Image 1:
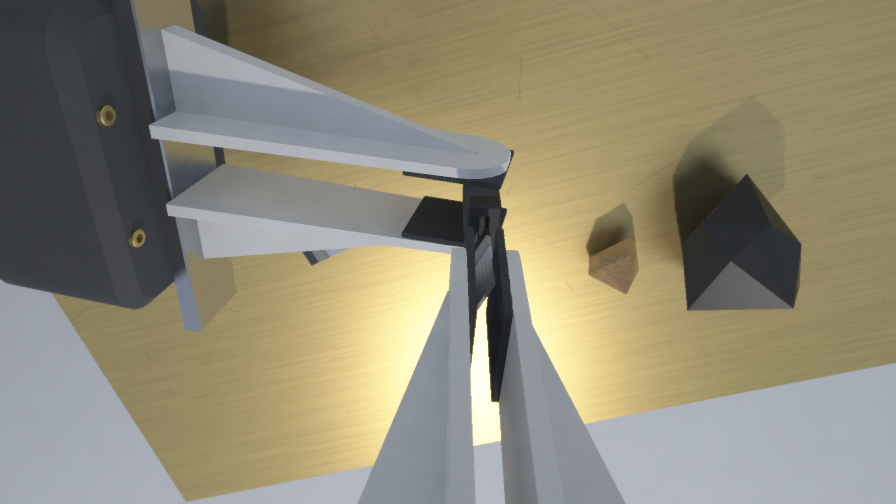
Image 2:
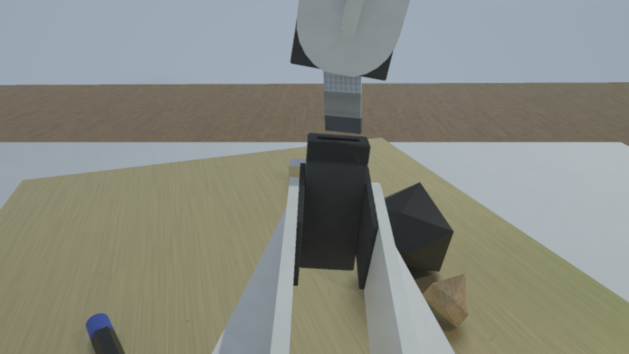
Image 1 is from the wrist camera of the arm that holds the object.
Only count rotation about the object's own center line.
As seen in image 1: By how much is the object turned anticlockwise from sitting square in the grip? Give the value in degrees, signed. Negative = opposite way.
-27
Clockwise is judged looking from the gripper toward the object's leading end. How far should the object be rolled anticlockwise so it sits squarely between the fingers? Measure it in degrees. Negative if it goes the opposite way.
27
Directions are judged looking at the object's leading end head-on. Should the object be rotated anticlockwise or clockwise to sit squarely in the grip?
Clockwise
